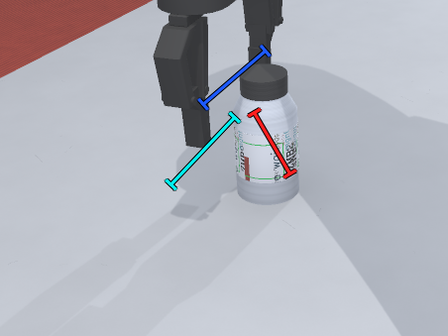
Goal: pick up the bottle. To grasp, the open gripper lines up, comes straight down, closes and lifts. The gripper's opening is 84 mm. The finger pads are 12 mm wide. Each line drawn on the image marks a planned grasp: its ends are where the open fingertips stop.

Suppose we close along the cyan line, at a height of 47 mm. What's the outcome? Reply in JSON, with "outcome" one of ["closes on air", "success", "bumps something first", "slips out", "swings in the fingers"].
{"outcome": "bumps something first"}
